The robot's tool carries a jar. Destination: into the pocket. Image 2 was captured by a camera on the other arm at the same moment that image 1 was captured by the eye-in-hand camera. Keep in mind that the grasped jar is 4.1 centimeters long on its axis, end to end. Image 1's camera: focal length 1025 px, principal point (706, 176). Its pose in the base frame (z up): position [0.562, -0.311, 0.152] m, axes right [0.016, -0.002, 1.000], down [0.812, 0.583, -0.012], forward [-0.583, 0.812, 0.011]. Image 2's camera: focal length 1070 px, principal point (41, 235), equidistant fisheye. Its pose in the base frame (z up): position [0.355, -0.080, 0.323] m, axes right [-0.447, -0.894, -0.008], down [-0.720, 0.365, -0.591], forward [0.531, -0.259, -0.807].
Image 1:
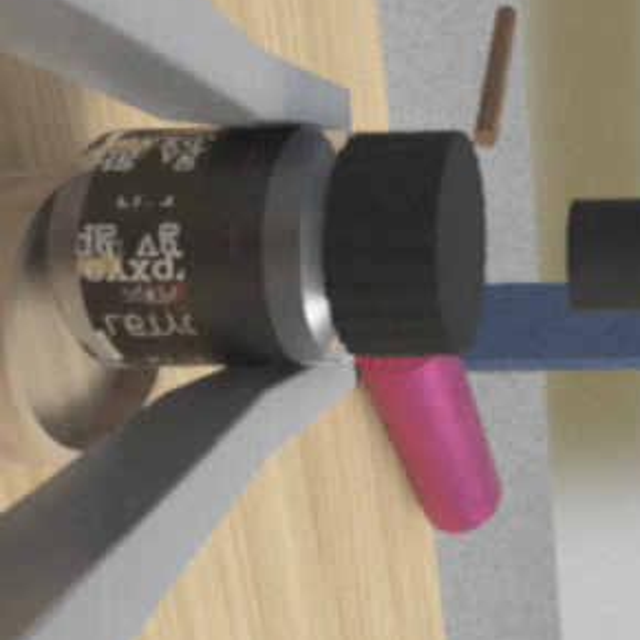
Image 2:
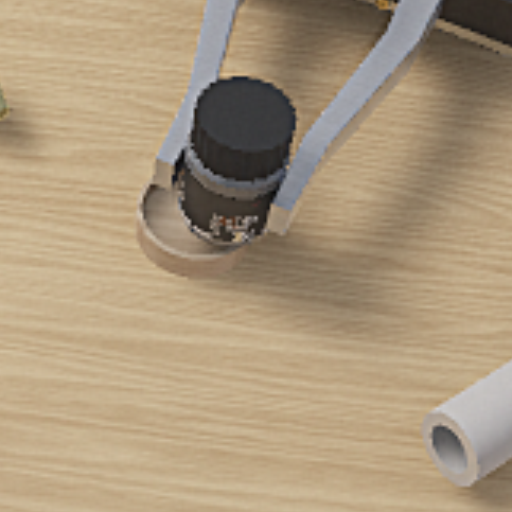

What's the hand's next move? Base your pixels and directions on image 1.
Move the jar 8 mm down in the image and 3 mm away from the camera. Then guide it straight in.
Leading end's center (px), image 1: (111, 247)
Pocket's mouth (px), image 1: (102, 314)
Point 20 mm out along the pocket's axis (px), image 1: (270, 312)
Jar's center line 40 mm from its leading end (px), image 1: (452, 242)
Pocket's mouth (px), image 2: (196, 209)
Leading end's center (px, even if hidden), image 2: (225, 211)
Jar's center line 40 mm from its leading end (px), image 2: (245, 116)
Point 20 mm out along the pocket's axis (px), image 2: (204, 165)
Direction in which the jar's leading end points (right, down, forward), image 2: [0.01, 0.59, 0.81]
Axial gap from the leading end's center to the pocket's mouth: 2 mm
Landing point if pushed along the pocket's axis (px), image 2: (224, 215)
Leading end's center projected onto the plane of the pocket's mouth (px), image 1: (92, 247)

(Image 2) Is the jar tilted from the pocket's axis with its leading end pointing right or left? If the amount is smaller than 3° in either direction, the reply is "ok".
ok
